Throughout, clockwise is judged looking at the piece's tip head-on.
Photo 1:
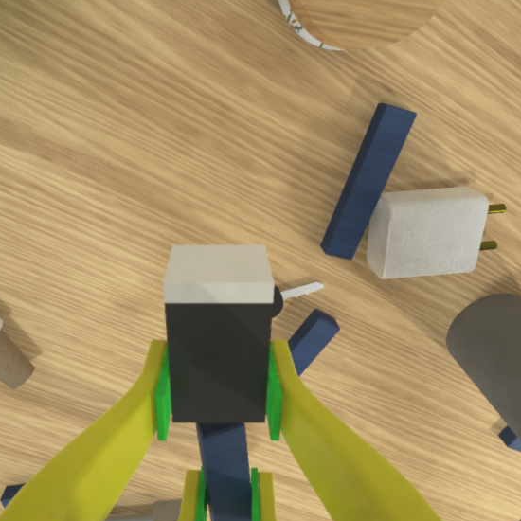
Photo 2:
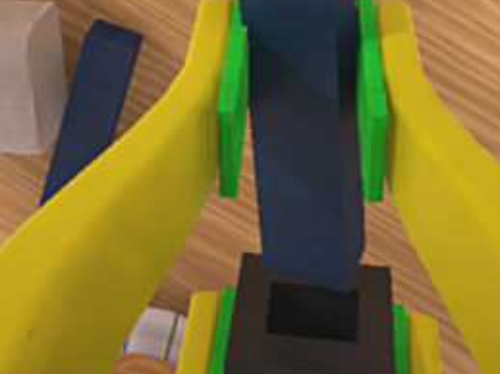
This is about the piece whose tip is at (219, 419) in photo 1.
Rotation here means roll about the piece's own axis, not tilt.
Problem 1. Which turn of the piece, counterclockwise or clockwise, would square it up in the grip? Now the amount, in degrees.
clockwise, 20°
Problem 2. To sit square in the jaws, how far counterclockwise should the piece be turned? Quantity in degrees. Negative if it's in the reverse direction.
-20
